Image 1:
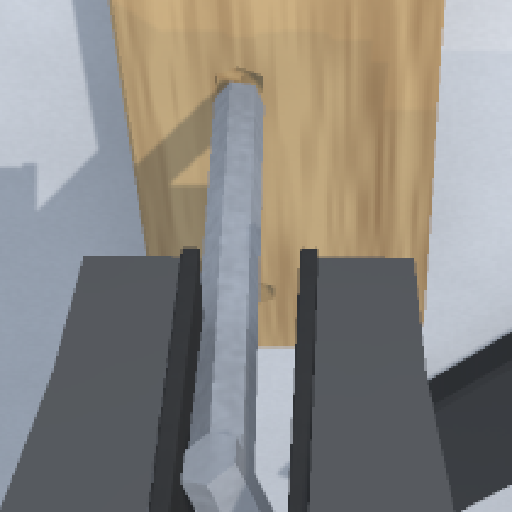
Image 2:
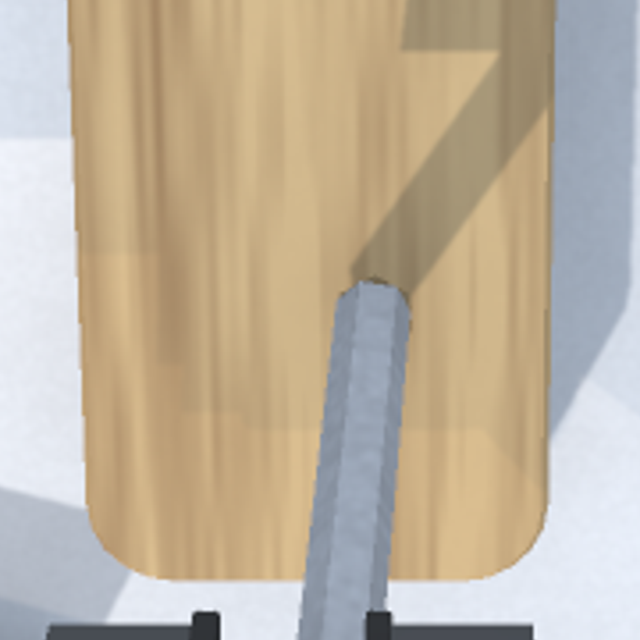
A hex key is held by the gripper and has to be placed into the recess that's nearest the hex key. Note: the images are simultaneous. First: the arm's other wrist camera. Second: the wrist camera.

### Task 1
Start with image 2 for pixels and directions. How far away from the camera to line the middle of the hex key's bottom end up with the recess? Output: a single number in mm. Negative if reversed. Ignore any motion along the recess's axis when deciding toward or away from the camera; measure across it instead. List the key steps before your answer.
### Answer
Image 2: tip at [373, 303], recess at [374, 313]
Image 1: tip at [239, 100], recess at [239, 83]
Let g be the gap along the axis, d the offset away from image 2's camera, and s the offset to the right in image 2
s ≈ -0.1 mm
In image 2 it looks -0.6 mm out along the axis: 0.44 g + 0.9 d = -0.6
In image 1 it looks 1.4 mm out along the axis: 0.82 g - 0.57 d = 1.4
Solving: g = 0.9 mm, d = -1.1 mm
Final answer: 1.1
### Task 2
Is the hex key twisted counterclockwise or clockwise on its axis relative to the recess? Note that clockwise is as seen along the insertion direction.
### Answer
counterclockwise
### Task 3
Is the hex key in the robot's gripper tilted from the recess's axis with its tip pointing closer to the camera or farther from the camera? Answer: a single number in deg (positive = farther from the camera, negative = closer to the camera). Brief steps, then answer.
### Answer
If it were straight, the hex key would be seen about 26° from end-on
It's seen about 47° from end-on
Its rear end leans 47 - 26 = 21° farther from the camera, so its tip points closer to the camera
Final answer: -21
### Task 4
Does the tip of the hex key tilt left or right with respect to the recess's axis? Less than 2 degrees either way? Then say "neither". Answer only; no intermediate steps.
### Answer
neither
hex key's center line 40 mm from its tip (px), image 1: [222, 449]
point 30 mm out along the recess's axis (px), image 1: [215, 417]
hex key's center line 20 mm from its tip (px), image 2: [345, 584]
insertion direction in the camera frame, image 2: [-0.01, -0.26, 0.97]
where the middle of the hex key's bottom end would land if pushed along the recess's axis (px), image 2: [374, 296]
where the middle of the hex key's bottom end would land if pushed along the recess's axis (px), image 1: [240, 90]
